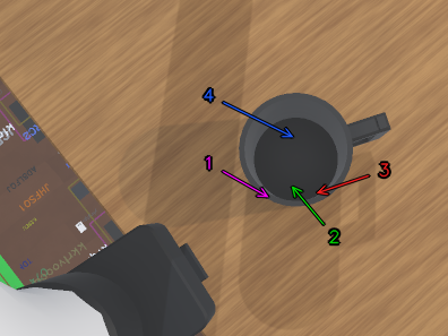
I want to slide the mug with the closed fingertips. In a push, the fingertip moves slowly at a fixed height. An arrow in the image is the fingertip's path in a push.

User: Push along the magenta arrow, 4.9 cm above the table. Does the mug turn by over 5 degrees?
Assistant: Yes.
